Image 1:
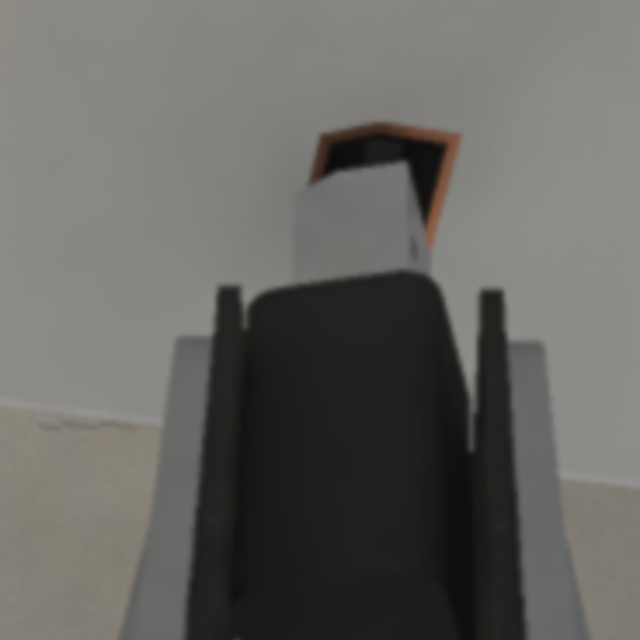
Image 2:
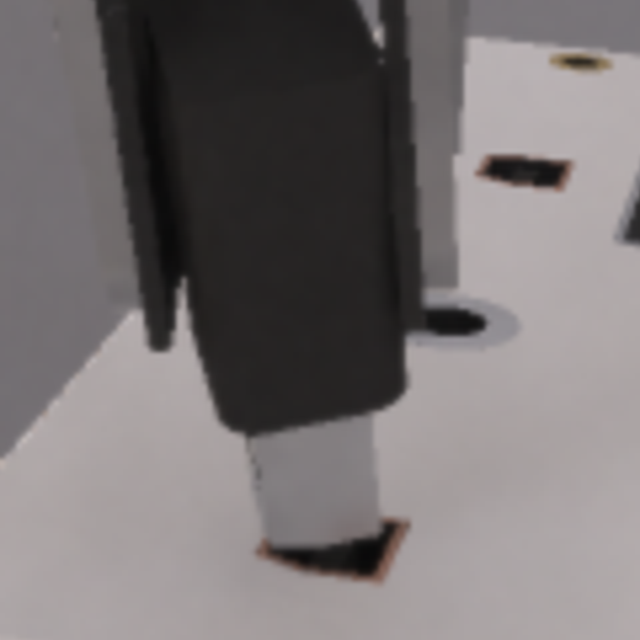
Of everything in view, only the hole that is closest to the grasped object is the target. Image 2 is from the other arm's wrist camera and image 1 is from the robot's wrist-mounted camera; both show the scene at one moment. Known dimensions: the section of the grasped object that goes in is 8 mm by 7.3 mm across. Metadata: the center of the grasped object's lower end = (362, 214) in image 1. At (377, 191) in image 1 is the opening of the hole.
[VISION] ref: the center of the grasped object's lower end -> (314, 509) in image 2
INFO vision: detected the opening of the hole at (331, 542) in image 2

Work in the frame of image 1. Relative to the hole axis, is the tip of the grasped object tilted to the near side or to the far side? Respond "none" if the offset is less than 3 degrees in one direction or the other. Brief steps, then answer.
If it were straight, the grasped object would be seen about 29° from end-on
It's seen about 43° from end-on
Its tail end leans 43 - 29 = 14° to the far side, so its tip points to the near side
=> near side
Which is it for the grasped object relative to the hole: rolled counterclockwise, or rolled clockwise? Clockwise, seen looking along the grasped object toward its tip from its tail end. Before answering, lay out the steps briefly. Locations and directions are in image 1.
Across its tip, its midline runs from (305, 222) to (418, 206)
Matched to the hole, that would run from (305, 203) to (418, 224)
So it's rolled about 25° counterclockwise
=> counterclockwise
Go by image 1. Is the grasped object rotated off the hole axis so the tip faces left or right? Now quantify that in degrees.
10 degrees right
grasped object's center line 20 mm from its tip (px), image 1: (358, 452)
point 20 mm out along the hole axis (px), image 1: (418, 350)
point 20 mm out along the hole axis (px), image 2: (345, 253)
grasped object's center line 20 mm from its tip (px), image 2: (285, 255)
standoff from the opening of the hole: 2.5 mm
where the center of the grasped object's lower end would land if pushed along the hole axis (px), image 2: (313, 543)
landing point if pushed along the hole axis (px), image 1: (357, 195)
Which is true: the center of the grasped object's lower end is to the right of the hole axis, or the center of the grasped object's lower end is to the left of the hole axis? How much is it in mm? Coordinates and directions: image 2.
1.2 mm left
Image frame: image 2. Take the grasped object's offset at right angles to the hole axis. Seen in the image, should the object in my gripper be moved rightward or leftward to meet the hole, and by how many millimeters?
Rightward, 1.2 mm
